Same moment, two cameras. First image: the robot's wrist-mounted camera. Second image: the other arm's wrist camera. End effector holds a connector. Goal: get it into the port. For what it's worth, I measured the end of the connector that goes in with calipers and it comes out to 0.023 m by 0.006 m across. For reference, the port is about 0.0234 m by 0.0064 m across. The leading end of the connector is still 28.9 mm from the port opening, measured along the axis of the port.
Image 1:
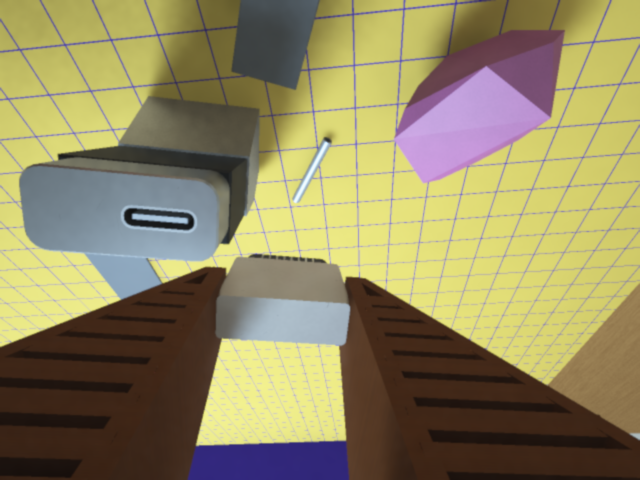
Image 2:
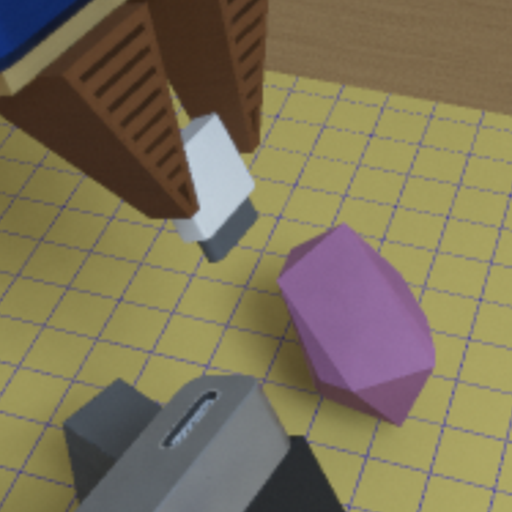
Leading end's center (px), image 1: (287, 266)
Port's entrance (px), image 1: (159, 219)
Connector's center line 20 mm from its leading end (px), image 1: (284, 296)
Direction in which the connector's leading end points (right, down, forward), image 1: [-0.05, -0.26, 0.96]
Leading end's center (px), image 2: (234, 239)
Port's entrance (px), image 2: (190, 418)
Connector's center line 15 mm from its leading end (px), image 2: (209, 194)
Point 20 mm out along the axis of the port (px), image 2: (155, 362)
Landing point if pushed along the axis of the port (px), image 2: (277, 320)
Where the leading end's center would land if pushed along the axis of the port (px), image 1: (288, 236)
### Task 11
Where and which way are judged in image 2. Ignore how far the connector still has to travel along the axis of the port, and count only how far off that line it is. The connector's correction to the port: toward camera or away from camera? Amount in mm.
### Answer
Toward camera, 26.6 mm.
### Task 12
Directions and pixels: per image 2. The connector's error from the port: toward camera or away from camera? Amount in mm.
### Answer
Away from camera, 26.6 mm.
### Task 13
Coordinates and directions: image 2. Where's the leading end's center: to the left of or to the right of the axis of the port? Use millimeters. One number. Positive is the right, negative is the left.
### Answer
35.4
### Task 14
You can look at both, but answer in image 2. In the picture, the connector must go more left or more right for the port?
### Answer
More left
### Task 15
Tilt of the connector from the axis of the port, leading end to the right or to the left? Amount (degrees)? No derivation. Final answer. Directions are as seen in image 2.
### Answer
2° right
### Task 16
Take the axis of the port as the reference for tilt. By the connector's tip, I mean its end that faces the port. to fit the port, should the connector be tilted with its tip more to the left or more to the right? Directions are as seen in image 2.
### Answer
left
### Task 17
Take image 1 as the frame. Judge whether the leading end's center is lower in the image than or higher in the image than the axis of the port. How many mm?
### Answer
7.0 mm lower
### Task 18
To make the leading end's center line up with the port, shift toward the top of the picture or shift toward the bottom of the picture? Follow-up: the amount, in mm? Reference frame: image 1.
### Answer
7.0 mm up
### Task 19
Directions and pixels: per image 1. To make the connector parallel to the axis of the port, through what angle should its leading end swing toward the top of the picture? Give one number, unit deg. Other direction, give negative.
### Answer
1
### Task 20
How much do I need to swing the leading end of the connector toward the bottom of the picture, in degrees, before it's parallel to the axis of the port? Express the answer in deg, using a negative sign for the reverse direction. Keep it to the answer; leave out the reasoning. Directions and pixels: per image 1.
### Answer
-1
